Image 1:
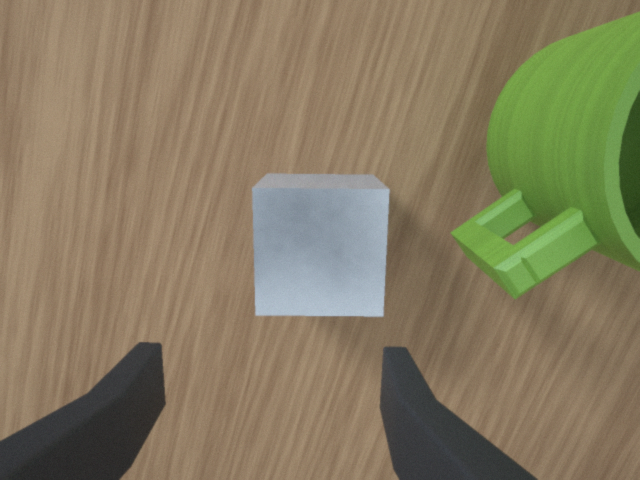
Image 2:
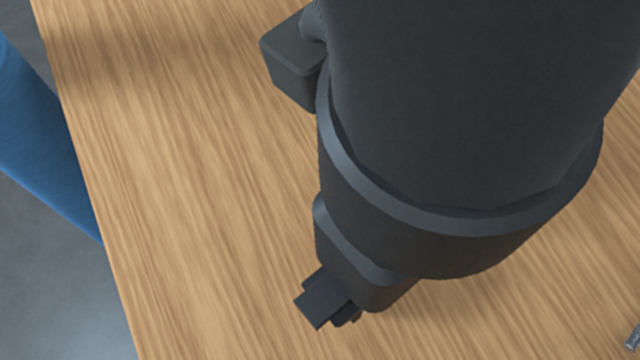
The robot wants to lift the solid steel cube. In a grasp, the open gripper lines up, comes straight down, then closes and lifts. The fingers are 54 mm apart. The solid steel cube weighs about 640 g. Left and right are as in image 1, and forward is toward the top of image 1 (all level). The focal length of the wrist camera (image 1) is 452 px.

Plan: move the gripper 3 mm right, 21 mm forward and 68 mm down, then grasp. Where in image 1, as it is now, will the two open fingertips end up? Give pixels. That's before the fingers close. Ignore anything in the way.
(225, 230) and (365, 233)

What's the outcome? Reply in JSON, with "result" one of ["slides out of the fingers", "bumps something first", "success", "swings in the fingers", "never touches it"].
{"result": "bumps something first"}

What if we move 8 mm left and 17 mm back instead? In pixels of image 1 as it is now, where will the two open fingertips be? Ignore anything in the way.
(137, 435) and (347, 438)

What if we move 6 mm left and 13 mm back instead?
(145, 419) and (357, 422)

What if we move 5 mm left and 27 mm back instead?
(154, 467) and (360, 470)

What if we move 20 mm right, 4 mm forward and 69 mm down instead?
(271, 271) and (408, 274)
